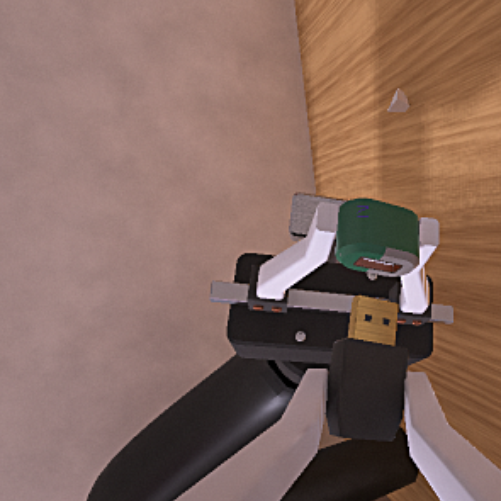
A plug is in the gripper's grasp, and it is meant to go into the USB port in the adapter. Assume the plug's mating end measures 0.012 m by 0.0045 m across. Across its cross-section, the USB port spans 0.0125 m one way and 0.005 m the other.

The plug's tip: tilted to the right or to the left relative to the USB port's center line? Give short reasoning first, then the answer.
Tip at (375, 300)
30 mm back along its center line: (363, 415)
If it were straight, that would be at (374, 415)
The difference has a component of 11.4 px to the left
At about 4.04 px/mm, that's 11.4 / 4.04 = 2.8 mm
Its tail end leans asin(2.8 / 30) = 5° that way, so its tip points to the right
Answer: Right
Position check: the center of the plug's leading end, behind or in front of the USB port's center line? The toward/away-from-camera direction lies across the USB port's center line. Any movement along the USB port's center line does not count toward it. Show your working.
Tip at (375, 300), USB port at (378, 265)
Gap along the axis ≈ 12.4 mm
Pushed straight in, it lands at (376, 259)
Its miss has a component of 6.1 px toward the viewer
Scale that way ≈ 1.53 px/mm
Offset = 6.1 / 1.53 = 4.0 mm
Answer: In front
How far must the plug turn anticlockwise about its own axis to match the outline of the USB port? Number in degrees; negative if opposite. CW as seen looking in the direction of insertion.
+1
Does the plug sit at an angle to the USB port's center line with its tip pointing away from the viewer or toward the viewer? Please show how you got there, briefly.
If it were straight, the plug would be seen about 70° from end-on
It's seen about 75° from end-on
Its tail end leans 75 - 70 = 5° away from the viewer, so its tip points toward the viewer
Answer: Toward
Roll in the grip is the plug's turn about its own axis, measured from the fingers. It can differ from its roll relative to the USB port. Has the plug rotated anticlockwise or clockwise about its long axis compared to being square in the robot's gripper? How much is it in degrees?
25° clockwise
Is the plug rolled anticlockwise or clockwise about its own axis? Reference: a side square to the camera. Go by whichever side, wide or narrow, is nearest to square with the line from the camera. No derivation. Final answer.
Clockwise
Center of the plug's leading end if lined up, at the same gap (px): (377, 305)
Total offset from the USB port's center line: 4.0 mm
